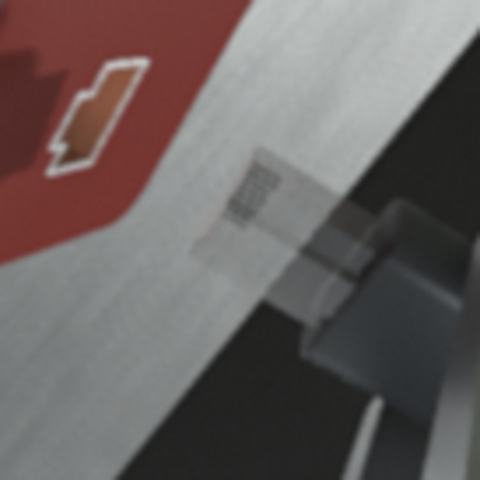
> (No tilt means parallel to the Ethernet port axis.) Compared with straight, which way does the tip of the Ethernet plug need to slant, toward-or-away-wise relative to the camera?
Away from the camera

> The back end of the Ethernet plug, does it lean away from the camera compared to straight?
Yes

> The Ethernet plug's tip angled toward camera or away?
toward
